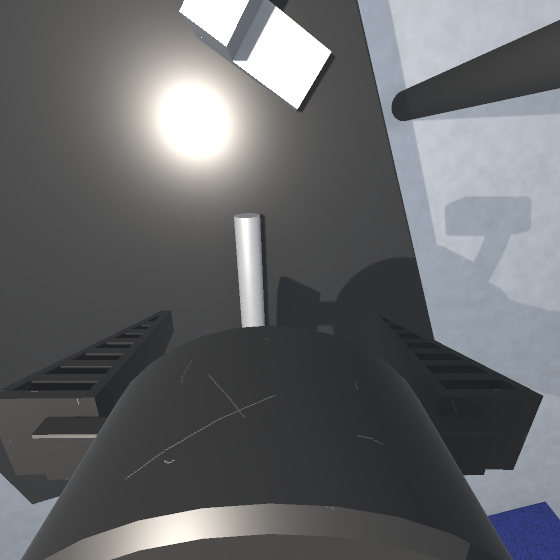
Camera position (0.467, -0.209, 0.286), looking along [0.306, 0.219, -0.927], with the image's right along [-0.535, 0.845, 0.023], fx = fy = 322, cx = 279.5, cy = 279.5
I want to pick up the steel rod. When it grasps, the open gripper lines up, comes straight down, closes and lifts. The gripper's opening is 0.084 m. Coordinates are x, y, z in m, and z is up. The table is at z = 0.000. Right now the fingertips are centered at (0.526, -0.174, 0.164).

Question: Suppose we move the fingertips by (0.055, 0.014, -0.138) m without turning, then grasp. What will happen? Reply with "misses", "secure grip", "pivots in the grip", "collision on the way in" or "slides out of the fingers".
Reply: misses
